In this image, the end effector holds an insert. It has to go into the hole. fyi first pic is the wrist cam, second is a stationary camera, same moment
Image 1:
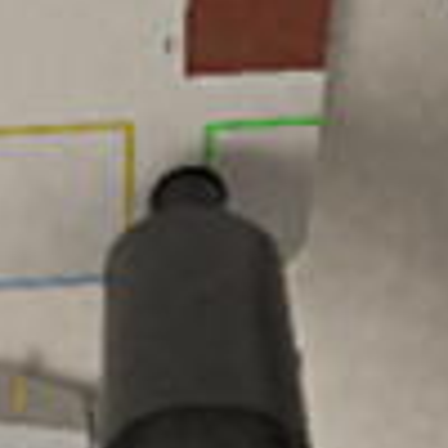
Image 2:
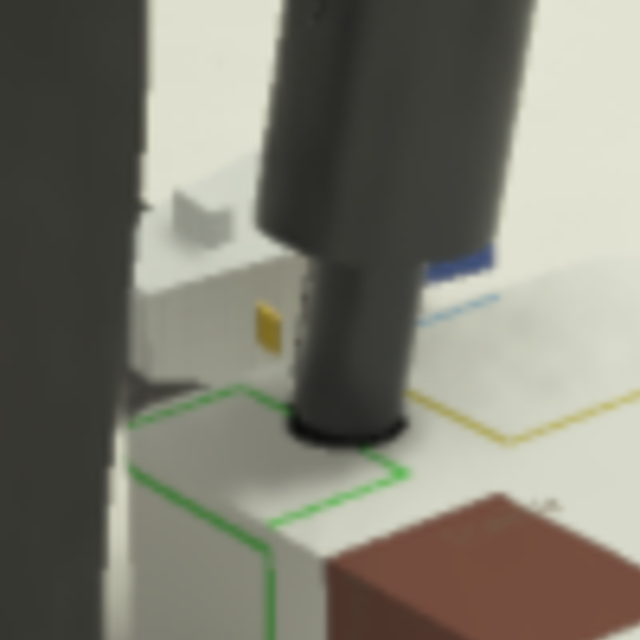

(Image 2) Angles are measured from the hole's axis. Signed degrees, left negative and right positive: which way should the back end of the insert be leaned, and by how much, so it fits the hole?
-8.4°

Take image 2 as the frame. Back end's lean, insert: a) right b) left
a
